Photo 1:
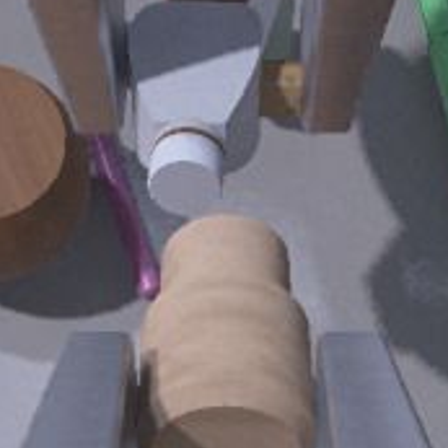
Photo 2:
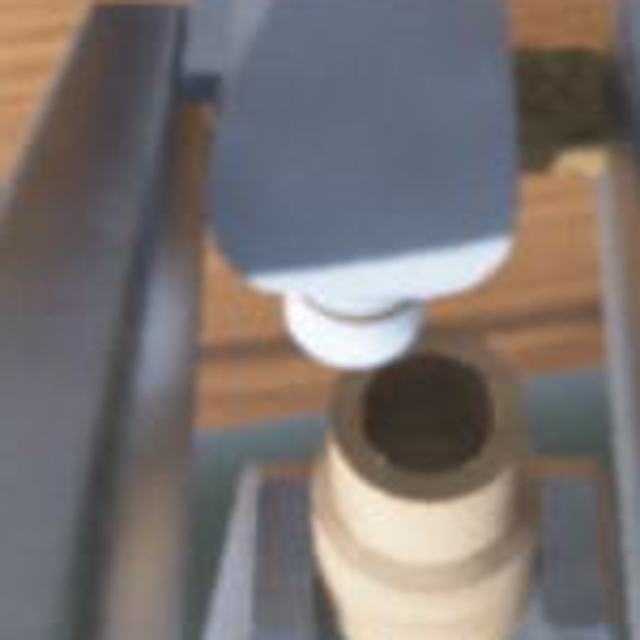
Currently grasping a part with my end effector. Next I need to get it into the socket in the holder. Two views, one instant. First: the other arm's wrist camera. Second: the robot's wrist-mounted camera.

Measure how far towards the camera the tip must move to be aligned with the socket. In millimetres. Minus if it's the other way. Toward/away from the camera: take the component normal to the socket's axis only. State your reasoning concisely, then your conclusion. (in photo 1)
Photo 1: tip at [185, 188], socket at [225, 262]
Photo 2: tip at [355, 308], socket at [427, 411]
Let g be the gap along the axis, d the offset away from photo 1's camera, and s the offset to the right in photo 1
s ≈ -4.5 mm
In photo 1 it looks 8.2 mm out along the axis: 0.69 g - 0.72 d - 0.02 s = 8.2
In photo 2 it looks 6.0 mm out along the axis: 0.5 g + 0.87 d + 0.05 s = 6.0
Solving: g = 12.0 mm, d = 0.3 mm
Answer: 0.3
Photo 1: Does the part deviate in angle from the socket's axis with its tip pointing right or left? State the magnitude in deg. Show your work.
Tip at [185, 188]
30 mm back along its center line: [201, 41]
If it were straight, that would be at [191, 40]
The difference has a component of 10.3 px right
At about 7.65 px/mm, that's 10.3 / 7.65 = 1.3 mm
Its rear end leans asin(1.3 / 30) = 2° that way, so its tip points left
Answer: left, 2 deg
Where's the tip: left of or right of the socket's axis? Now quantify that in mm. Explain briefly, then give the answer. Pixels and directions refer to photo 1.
Tip at [185, 188], socket at [225, 262]
Gap along the axis ≈ 12.0 mm
Pushed straight in, it lands at [182, 263]
Its miss has a component of 43.4 px left
Scale that way ≈ 9.68 px/mm
Offset = 43.4 / 9.68 = 4.5 mm
Answer: left, 4.5 mm
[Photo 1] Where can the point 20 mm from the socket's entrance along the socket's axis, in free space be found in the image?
[225, 143]
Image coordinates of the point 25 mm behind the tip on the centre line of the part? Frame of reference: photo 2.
[365, 40]
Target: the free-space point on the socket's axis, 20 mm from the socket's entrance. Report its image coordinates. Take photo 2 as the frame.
[428, 234]
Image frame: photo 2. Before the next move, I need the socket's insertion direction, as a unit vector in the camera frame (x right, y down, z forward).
[0.01, 0.72, 0.69]
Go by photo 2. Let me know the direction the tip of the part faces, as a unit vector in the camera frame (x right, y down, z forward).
[-0.04, 0.72, 0.69]
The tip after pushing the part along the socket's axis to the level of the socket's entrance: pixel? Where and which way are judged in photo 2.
[359, 409]
